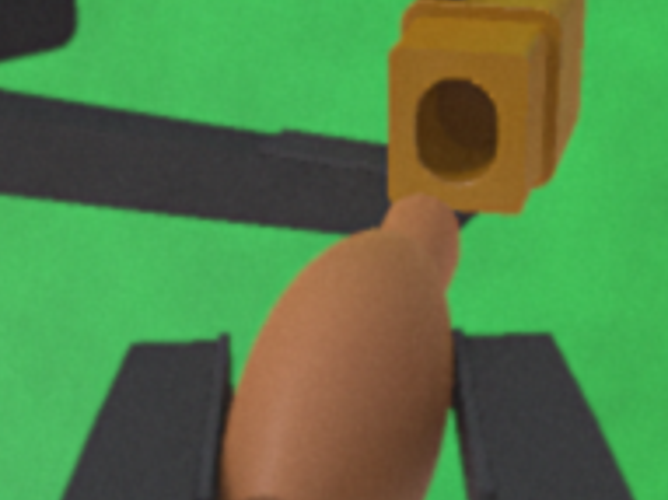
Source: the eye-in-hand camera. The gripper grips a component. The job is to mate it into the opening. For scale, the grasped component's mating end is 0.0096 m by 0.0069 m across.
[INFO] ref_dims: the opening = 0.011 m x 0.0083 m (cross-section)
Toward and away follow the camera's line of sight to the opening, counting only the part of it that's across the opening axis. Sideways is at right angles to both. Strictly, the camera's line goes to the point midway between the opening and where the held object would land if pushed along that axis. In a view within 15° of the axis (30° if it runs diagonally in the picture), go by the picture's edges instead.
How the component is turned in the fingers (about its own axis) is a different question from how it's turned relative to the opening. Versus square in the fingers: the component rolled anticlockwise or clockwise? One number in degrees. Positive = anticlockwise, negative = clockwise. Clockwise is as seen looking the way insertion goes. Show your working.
Across its tip, its midline runs from [389, 233] to [458, 240]
Square in the fingers, that would run from [389, 232] to [458, 241]
So it's rolled about 2° anticlockwise
Final answer: +2

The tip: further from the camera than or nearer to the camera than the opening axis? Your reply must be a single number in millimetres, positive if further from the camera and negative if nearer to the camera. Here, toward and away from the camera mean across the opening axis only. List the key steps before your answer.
Tip at [424, 236], opening at [456, 132]
Gap along the axis ≈ 13.6 mm
Pushed straight in, it lands at [454, 184]
Its miss has a component of 45.4 px further from the camera
Scale that way ≈ 9.23 px/mm
Offset = 45.4 / 9.23 = 4.9 mm
Final answer: +4.9

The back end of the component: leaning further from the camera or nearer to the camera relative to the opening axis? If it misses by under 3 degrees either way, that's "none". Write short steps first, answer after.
Tip at [424, 236]
30 mm back along its center line: [334, 438]
If it were straight, that would be at [335, 389]
The difference has a component of 45.1 px further from the camera
At about 10.67 px/mm, that's 45.1 / 10.67 = 4.2 mm
Its back end leans asin(4.2 / 30) = 8° that way, so its tip points nearer to the camera
Final answer: further

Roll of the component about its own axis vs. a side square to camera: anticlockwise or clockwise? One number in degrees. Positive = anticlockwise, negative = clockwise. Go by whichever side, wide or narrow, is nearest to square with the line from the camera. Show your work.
Across its tip, its midline runs from [389, 233] to [458, 240]
Square to the camera, that would run from [391, 222] to [456, 251]
So it's rolled about 21° anticlockwise
Final answer: +21
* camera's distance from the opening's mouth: 15.3 cm
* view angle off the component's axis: 35 degrees
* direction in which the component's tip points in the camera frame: [0.28, -0.58, 0.76]
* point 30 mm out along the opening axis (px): [380, 252]
